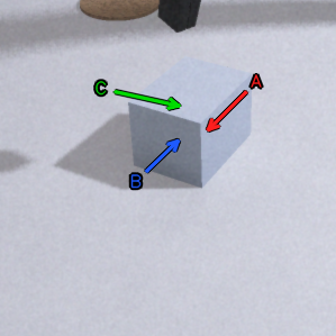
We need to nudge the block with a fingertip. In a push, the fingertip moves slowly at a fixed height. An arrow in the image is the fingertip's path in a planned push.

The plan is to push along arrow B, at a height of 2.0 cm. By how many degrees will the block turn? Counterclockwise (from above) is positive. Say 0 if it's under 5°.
0
